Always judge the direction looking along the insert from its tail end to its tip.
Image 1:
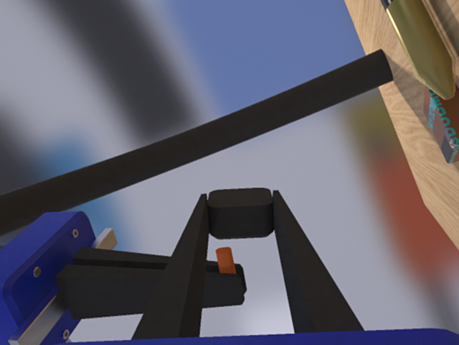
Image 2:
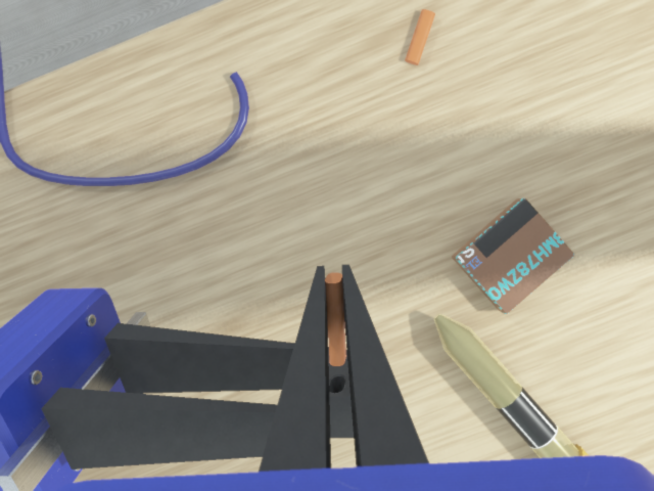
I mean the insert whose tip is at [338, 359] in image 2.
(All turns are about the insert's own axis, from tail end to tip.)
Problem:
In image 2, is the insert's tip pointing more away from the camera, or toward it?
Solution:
Away
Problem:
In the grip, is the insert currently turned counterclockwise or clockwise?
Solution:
Clockwise
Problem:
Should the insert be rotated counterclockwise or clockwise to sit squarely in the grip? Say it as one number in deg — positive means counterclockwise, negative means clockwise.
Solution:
11
